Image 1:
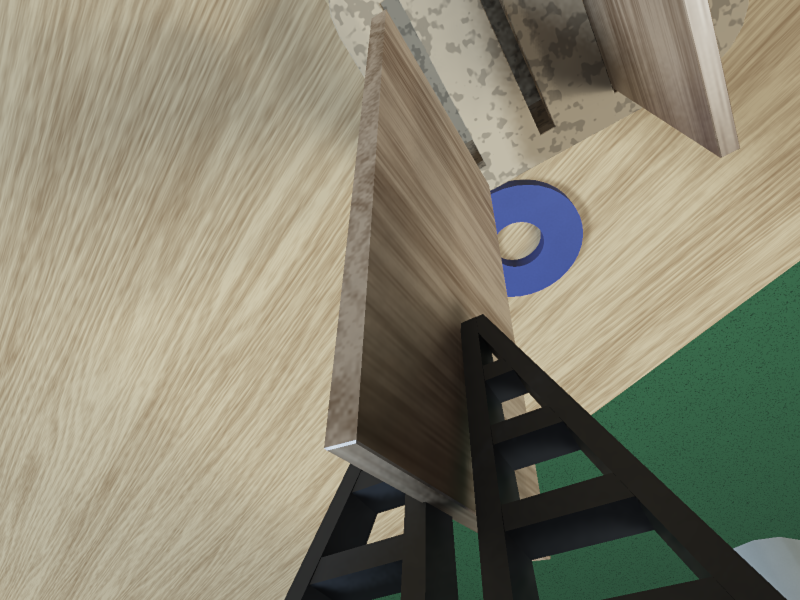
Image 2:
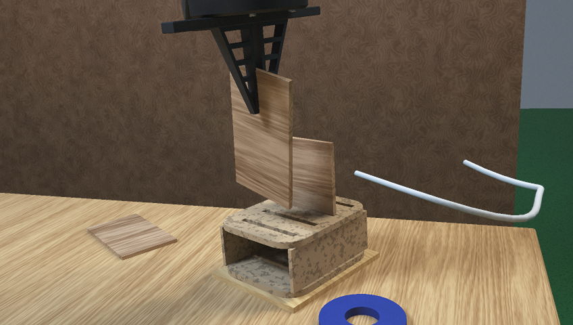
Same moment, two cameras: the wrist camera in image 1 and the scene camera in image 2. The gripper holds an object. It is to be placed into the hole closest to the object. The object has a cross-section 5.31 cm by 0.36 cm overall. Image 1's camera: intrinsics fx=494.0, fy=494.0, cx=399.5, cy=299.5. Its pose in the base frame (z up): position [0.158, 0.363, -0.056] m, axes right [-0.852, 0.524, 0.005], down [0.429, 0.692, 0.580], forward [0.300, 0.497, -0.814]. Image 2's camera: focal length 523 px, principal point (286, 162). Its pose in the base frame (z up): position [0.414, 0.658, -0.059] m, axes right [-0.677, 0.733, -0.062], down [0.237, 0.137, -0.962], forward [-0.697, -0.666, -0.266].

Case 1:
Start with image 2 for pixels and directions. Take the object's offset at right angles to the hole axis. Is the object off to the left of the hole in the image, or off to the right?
It's off to the left.

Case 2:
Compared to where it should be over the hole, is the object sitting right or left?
left

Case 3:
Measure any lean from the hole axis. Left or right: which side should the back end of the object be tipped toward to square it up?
Left

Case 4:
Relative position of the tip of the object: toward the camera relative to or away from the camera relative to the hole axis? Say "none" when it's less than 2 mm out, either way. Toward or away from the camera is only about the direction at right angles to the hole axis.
none

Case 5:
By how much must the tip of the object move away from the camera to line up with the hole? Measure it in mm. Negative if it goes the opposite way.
-0.4

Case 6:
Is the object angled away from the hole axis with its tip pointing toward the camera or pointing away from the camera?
Away

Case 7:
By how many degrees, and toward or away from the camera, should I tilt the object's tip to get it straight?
15.3 degrees, toward the camera.

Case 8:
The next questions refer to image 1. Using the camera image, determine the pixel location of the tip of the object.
(438, 113)

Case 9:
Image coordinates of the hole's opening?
(437, 91)

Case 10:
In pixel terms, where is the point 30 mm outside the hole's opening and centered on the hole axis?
(446, 121)

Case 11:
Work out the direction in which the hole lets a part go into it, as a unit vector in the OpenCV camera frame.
[-0.01, -0.58, 0.81]

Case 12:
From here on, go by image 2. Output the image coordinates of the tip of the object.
(263, 194)

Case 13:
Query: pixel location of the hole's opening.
(268, 226)

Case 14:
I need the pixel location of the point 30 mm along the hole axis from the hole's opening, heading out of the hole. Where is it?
(265, 188)

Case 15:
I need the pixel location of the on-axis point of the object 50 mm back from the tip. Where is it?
(261, 132)

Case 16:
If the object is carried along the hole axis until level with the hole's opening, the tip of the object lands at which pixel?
(265, 226)

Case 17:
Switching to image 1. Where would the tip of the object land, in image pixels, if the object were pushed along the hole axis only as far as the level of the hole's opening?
(432, 89)
